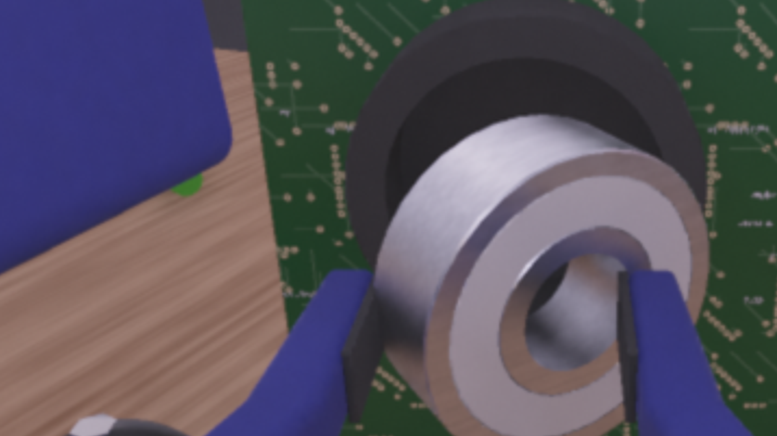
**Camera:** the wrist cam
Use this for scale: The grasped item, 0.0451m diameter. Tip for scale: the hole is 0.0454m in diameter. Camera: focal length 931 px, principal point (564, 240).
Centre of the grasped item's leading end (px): (520, 267)
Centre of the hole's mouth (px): (526, 197)
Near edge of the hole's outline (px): (539, 58)
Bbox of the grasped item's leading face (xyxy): [373, 115, 644, 405]
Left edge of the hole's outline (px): (384, 182)
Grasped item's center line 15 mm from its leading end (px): (579, 313)
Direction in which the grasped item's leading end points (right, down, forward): [-0.55, -0.38, 0.74]
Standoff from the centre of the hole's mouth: 19 mm
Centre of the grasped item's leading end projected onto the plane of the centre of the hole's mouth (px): (525, 215)
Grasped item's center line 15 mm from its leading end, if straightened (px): (515, 318)

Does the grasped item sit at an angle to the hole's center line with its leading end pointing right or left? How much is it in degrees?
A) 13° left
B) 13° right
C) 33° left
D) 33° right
C

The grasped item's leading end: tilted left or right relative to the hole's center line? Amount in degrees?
Left, 33°

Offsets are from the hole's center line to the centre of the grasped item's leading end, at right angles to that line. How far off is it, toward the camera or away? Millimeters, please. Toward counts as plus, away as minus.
-3 mm

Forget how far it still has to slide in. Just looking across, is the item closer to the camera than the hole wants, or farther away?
farther away
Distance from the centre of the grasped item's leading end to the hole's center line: 3 mm
